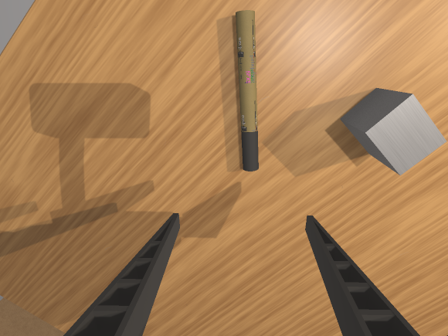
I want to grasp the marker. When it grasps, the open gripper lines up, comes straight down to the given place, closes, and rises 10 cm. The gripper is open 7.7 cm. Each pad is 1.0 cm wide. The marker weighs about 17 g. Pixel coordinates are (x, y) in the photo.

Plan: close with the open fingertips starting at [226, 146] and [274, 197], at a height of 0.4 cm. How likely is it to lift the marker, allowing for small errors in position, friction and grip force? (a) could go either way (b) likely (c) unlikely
c
